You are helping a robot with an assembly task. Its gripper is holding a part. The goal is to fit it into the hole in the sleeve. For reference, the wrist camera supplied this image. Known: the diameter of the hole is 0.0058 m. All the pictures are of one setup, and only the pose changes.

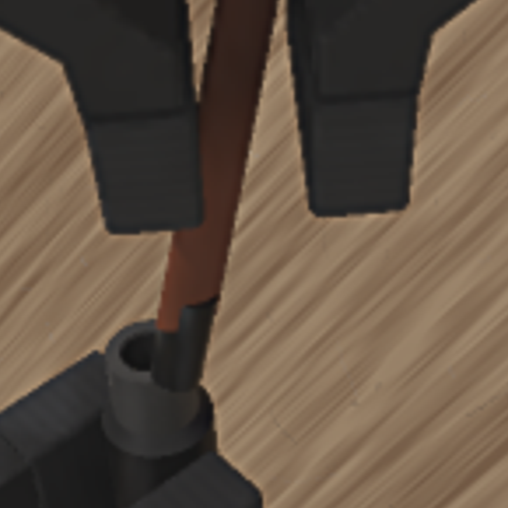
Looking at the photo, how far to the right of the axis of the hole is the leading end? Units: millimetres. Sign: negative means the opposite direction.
2
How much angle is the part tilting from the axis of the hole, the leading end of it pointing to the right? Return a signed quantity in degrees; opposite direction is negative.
-15
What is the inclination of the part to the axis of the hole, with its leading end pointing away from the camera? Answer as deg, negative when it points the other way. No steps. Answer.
-9
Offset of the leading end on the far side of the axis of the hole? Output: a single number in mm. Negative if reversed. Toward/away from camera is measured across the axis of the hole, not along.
-6

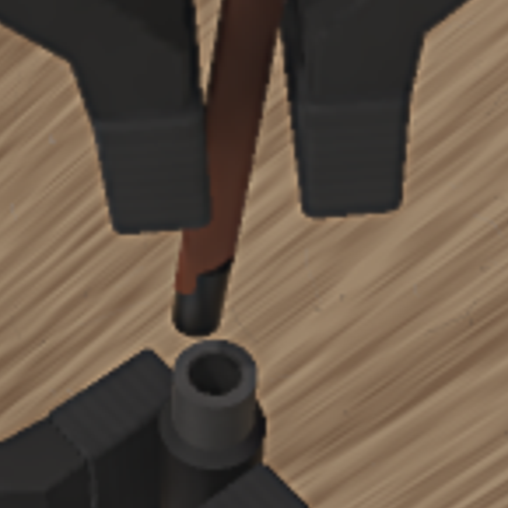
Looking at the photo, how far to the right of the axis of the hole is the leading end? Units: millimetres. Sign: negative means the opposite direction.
-2
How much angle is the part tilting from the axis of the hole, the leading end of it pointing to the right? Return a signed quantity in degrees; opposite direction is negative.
-5
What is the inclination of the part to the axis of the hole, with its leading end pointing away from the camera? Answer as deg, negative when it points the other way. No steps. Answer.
0
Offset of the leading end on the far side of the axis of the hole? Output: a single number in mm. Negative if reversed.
0

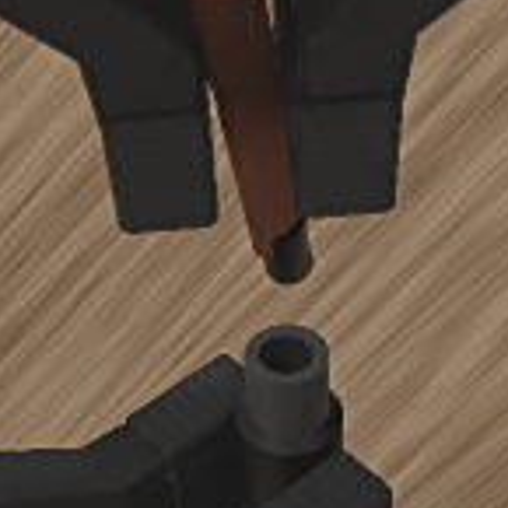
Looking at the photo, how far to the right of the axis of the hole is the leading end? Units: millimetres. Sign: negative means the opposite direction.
1
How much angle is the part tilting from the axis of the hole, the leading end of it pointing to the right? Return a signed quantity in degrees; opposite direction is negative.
5
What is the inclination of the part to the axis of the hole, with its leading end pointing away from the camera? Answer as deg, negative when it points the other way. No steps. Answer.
21
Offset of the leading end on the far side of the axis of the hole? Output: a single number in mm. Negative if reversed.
4

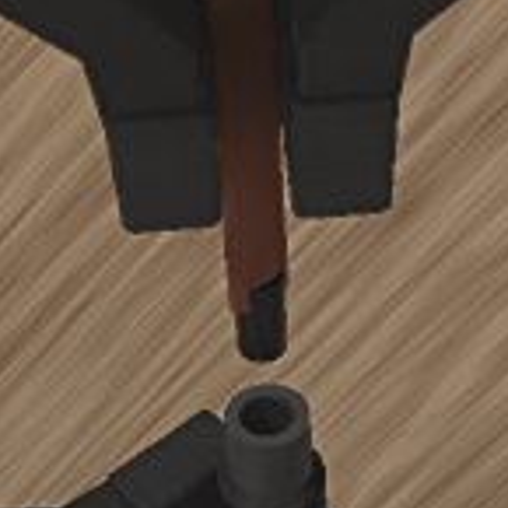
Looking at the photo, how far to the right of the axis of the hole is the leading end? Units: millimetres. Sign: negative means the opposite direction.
0
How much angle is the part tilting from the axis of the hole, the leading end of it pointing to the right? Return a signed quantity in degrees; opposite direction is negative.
0
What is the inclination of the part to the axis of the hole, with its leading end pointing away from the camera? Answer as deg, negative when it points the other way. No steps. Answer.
0
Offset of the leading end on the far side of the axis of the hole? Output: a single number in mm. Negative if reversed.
0

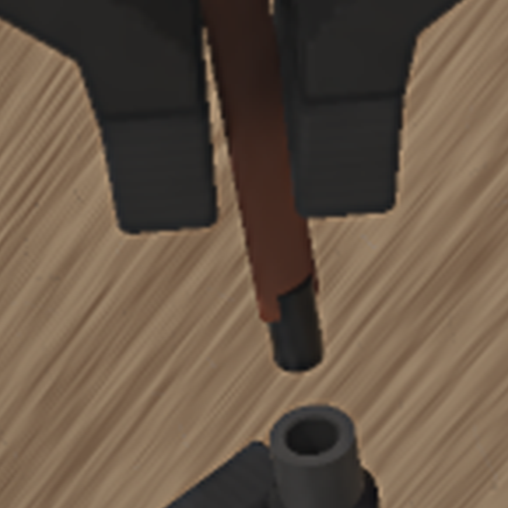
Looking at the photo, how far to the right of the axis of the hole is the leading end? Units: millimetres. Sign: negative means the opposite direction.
0
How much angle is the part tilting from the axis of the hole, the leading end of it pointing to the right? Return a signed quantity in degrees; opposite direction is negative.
0
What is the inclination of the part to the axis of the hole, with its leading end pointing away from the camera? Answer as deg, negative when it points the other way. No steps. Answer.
0
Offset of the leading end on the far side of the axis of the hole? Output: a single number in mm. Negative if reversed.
0

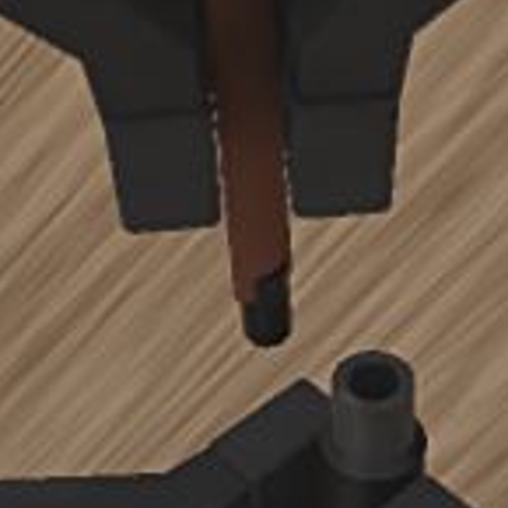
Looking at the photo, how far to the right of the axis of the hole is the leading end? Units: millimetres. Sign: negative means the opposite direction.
-11
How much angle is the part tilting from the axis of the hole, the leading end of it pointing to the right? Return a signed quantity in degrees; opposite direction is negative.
1
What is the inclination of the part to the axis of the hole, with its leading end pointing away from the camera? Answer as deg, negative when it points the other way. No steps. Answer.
5
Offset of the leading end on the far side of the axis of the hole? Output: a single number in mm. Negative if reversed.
-3

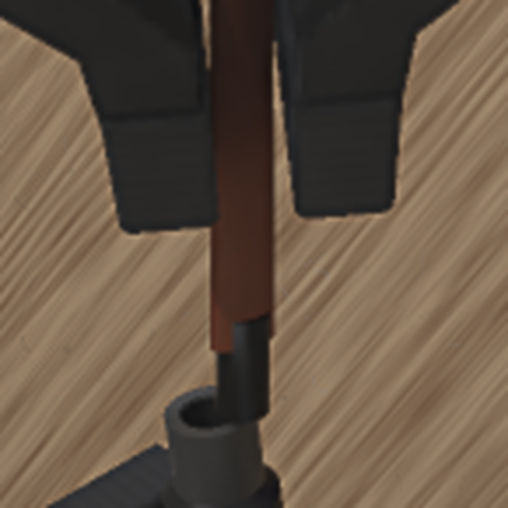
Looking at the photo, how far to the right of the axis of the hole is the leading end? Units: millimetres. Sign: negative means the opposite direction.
3
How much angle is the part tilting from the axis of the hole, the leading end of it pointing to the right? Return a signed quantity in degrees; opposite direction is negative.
-6
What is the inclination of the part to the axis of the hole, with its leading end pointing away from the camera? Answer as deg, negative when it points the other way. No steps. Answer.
-8
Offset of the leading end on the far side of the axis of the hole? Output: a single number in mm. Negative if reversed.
-3

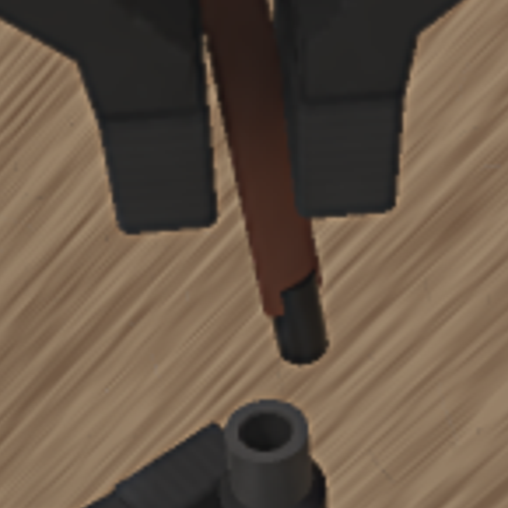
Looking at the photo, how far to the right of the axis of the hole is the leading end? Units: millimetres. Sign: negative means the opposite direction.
5
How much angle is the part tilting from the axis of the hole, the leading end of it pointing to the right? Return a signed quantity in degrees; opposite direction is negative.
5
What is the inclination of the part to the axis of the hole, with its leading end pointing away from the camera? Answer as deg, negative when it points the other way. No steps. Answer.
-1
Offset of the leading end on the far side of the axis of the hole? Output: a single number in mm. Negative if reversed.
-2
